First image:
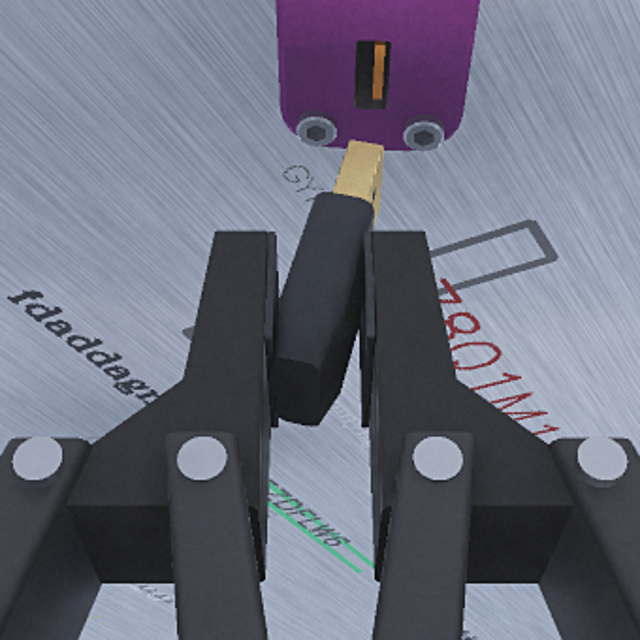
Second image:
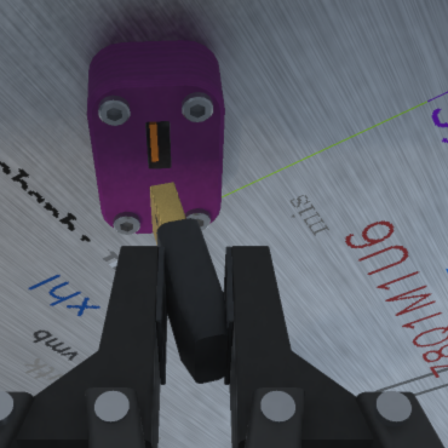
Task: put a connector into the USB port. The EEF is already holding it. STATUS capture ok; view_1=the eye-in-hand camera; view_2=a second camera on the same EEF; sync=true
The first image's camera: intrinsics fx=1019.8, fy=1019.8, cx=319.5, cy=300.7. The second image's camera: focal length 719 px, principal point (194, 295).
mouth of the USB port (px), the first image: (372, 76)
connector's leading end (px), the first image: (365, 174)
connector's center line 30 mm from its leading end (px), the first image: (307, 362)
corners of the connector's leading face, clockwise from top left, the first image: (349, 138), (384, 144), (380, 208), (347, 202)
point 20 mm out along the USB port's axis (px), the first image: (366, 179)
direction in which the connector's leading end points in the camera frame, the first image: [0.25, -0.78, 0.58]
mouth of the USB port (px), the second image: (158, 145)
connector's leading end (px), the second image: (162, 207)
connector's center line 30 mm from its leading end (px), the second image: (204, 337)
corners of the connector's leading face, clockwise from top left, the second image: (149, 185), (174, 181), (175, 227), (152, 231)
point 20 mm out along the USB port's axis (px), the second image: (162, 218)
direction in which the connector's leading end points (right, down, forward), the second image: [-0.25, -0.77, 0.59]
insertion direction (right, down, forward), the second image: [-0.06, -0.79, 0.60]
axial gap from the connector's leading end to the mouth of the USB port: 18.1 mm
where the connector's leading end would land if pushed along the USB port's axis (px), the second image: (159, 141)
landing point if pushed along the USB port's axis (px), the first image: (370, 81)
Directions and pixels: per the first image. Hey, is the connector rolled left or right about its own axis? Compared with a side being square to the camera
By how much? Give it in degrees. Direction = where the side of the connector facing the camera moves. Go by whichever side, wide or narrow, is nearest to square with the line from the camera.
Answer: left, 10°
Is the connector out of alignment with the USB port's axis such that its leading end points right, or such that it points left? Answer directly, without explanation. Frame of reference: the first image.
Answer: right
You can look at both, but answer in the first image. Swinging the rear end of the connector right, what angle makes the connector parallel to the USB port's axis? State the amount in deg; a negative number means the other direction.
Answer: 11
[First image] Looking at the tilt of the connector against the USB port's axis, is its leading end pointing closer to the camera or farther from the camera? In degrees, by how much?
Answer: 0°
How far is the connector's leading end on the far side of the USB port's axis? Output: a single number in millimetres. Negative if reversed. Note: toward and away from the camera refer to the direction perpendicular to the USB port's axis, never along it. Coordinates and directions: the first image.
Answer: 1.1
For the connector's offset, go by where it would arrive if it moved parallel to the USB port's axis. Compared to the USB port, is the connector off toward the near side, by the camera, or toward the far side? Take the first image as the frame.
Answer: Toward the far side, 1.1 mm.
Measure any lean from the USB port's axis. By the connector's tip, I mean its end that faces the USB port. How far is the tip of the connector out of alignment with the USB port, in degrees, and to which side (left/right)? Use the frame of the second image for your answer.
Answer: 11 degrees, left
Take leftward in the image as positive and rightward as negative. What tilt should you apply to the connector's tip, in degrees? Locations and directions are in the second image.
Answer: -11°
